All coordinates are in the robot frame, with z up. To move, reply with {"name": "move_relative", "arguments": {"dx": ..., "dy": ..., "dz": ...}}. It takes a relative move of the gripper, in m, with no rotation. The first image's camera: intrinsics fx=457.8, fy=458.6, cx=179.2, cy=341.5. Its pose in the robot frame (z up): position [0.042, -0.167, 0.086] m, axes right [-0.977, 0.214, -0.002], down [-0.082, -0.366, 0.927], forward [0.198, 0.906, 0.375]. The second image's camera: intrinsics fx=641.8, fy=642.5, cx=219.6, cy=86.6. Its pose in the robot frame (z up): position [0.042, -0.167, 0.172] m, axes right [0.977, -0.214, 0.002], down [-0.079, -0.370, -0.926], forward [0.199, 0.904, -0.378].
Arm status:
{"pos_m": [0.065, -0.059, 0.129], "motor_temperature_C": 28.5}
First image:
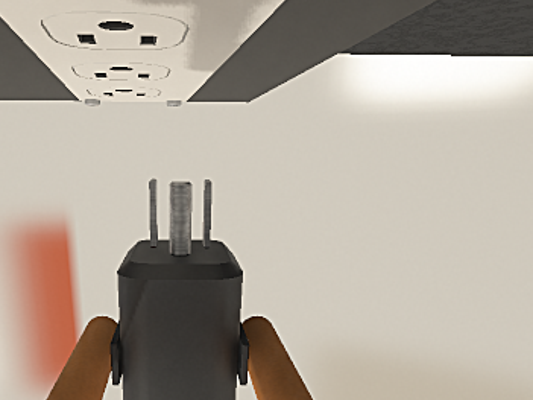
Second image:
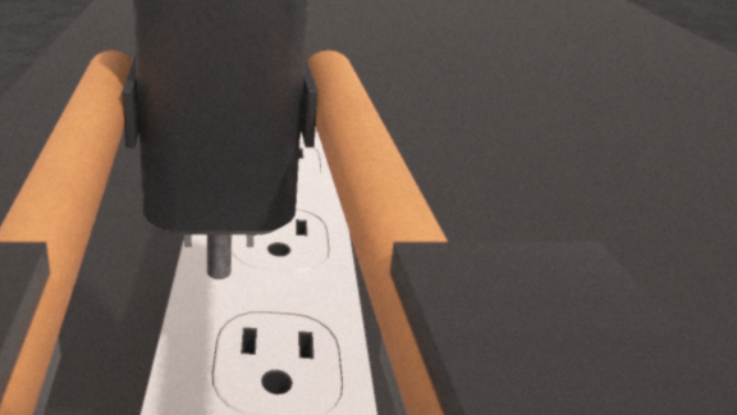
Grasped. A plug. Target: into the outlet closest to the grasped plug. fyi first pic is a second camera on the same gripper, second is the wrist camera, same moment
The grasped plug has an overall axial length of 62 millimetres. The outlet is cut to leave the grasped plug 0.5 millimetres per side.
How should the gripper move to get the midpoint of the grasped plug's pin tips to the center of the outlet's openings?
{"name": "move_relative", "arguments": {"dx": 0.012, "dy": -0.003, "dz": -0.027}}
